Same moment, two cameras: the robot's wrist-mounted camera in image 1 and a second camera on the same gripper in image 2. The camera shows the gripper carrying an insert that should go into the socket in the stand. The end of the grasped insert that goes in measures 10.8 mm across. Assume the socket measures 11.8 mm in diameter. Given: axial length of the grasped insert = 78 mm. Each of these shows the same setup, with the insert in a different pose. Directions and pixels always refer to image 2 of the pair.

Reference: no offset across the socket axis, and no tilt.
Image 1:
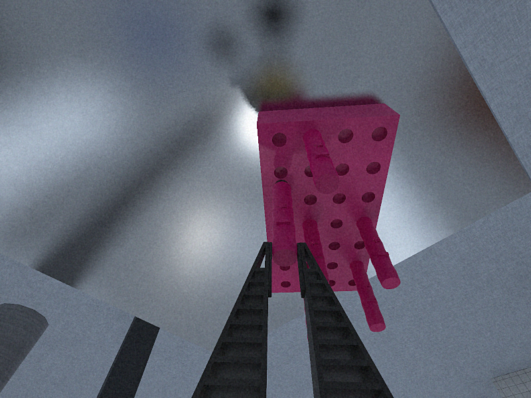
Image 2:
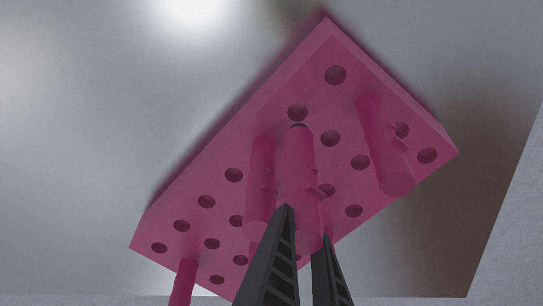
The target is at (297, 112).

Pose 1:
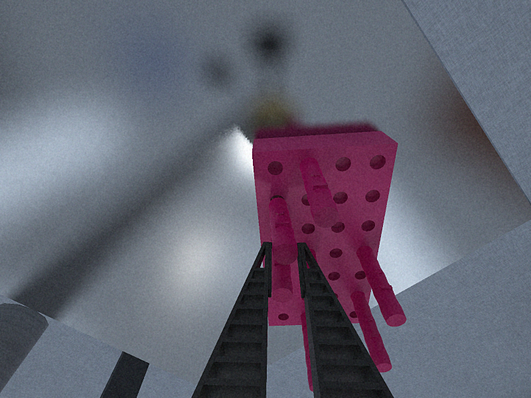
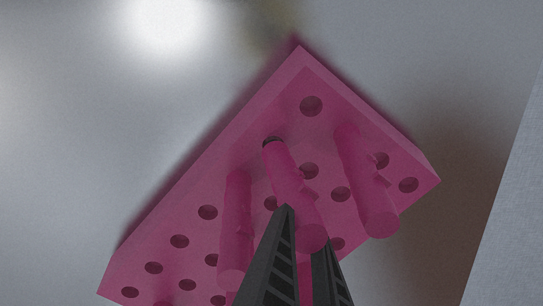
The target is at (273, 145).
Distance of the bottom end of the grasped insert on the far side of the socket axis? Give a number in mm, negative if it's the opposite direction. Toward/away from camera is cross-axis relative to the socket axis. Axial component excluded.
0
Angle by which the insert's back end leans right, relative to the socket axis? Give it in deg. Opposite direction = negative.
8.0
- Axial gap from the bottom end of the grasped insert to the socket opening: 2 mm

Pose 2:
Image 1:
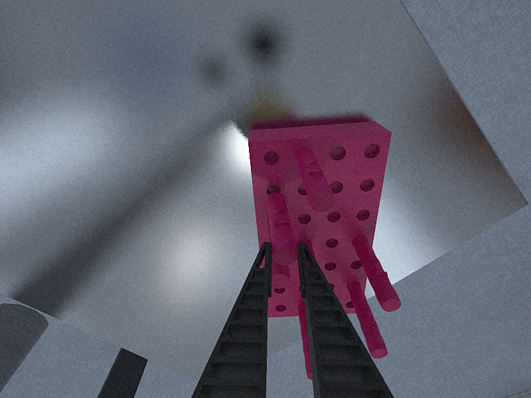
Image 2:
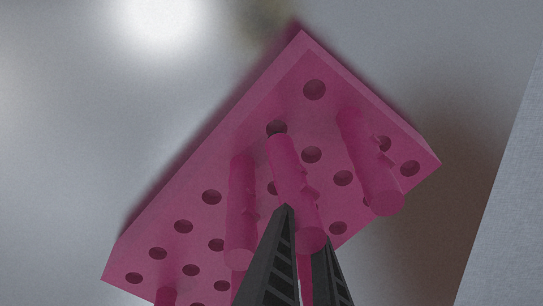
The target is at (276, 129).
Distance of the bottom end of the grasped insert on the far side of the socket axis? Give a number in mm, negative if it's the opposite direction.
2
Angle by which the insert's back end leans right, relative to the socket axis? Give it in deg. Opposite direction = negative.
5.2
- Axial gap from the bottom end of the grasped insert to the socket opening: 8 mm

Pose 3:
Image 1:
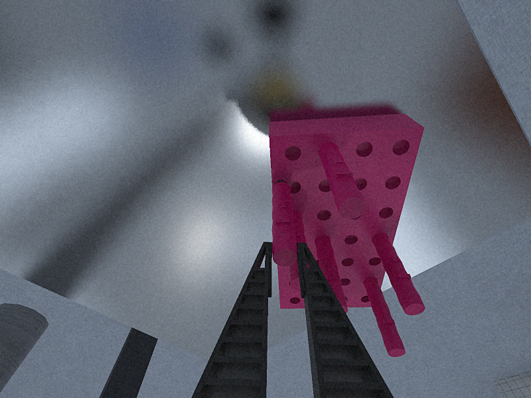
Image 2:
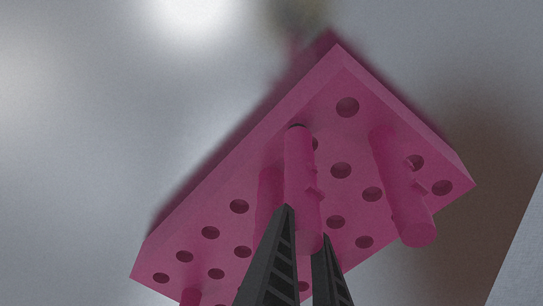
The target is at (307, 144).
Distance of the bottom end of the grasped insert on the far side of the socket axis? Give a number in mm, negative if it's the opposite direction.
-9
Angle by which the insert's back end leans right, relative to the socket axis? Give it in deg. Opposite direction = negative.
0.5
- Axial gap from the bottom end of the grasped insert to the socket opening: 2 mm

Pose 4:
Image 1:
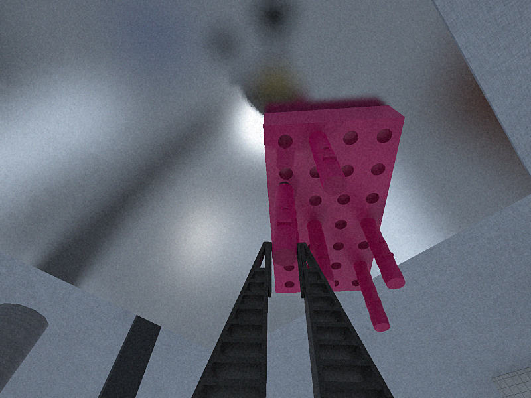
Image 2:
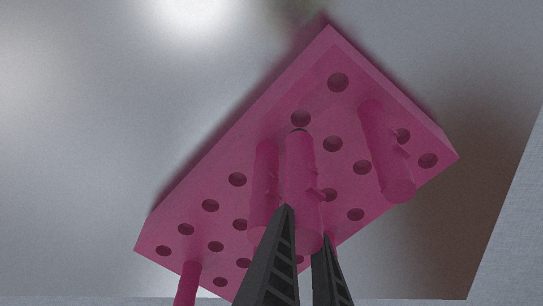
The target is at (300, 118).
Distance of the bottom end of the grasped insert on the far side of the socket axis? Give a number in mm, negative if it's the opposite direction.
-2
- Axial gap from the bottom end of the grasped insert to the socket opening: 22 mm
